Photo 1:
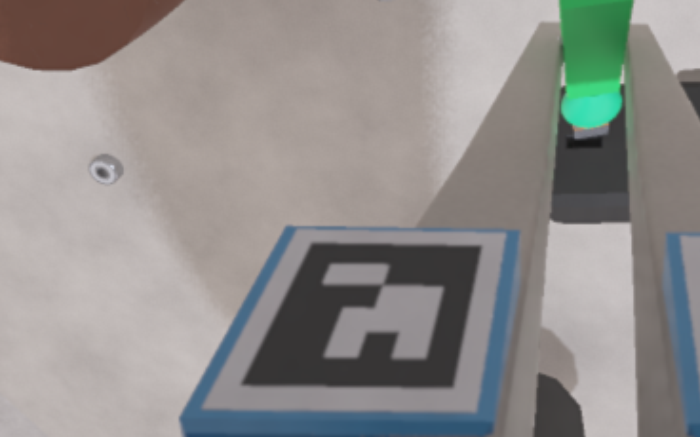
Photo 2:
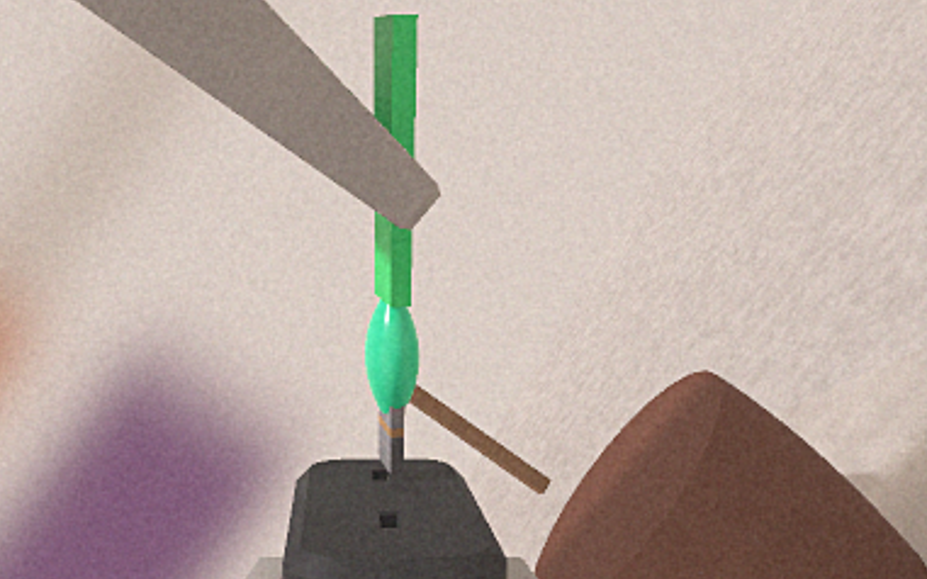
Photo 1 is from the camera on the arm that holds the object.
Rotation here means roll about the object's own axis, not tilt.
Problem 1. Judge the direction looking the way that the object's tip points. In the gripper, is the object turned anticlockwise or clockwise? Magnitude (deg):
Anticlockwise, 11.1°

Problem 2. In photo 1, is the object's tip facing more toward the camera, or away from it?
Away

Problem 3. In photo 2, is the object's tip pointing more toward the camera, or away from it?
Away

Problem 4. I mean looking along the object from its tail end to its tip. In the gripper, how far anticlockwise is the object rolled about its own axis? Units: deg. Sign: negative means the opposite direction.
+11.1
